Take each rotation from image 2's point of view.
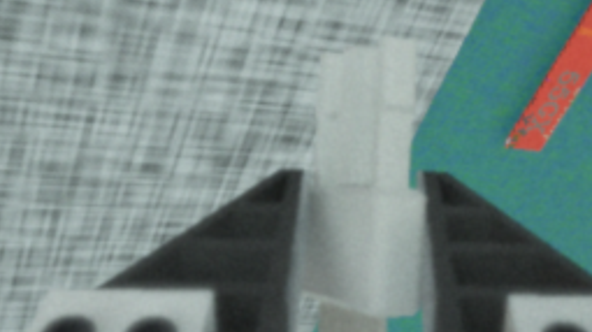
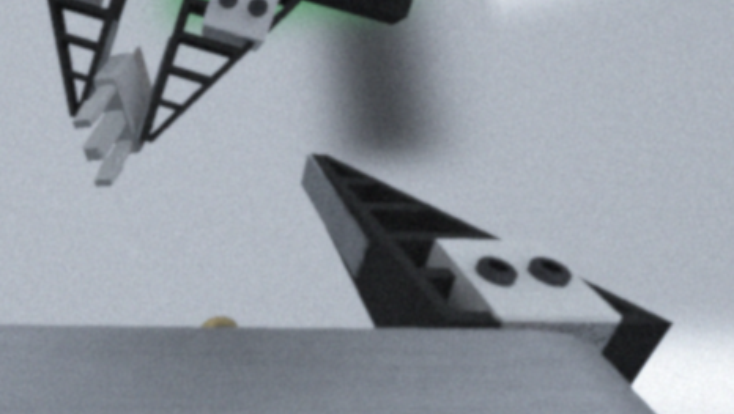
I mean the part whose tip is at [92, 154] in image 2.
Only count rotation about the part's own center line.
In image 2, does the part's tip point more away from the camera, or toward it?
Toward
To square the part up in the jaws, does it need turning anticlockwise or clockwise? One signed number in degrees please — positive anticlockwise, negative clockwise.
-29
